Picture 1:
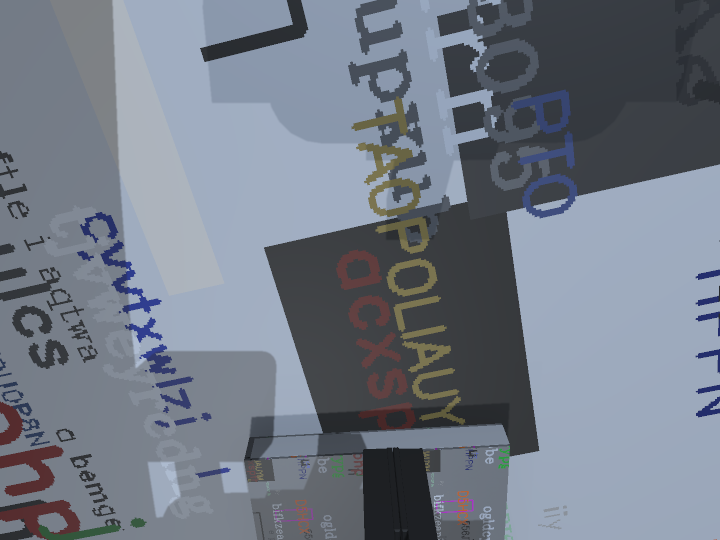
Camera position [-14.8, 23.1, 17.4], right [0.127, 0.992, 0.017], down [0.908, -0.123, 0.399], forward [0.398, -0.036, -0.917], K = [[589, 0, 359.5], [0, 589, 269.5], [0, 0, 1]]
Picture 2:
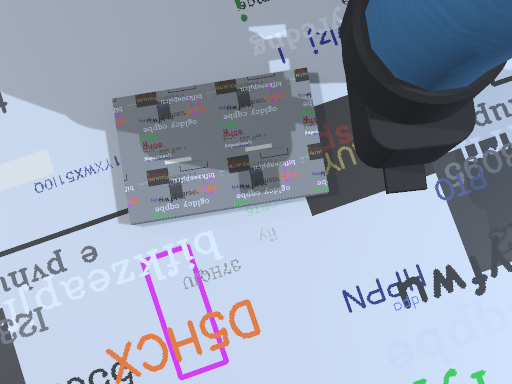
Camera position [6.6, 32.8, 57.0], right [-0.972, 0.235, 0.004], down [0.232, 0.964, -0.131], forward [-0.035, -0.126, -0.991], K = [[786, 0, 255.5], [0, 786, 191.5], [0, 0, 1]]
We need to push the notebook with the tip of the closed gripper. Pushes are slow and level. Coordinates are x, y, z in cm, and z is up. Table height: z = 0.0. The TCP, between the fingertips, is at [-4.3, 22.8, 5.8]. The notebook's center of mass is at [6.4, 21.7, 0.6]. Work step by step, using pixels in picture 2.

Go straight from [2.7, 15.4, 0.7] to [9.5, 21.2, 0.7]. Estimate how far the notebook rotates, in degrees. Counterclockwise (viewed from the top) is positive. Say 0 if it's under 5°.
Center of mass: [220, 146]
Path: [249, 53] to [176, 149]
Looking along the push, its line passes 2.4 cm right of the center of mass.
Pushing on the right turns it counterclockwise.
Answer: 18
